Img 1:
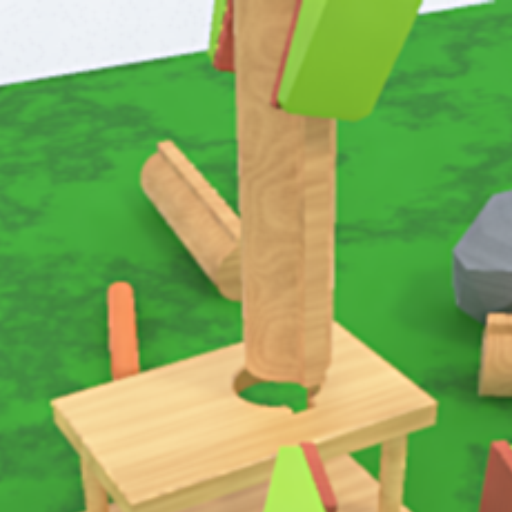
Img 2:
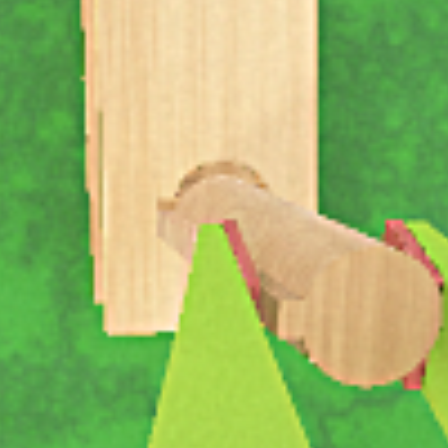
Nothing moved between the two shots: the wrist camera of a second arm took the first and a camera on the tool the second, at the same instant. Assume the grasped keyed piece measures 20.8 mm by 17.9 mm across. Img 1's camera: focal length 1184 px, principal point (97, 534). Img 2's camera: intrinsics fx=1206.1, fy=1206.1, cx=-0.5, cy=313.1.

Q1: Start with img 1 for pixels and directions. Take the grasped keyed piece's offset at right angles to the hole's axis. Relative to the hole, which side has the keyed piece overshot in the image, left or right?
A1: Right

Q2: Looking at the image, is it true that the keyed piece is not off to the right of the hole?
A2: No

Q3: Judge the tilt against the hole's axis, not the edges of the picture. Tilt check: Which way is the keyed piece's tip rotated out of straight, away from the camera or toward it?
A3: The tip is rotated 3° toward the camera.

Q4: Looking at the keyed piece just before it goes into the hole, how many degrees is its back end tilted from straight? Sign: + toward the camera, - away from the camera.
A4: -3°

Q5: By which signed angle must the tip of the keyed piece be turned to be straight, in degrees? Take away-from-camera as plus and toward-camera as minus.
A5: +3°
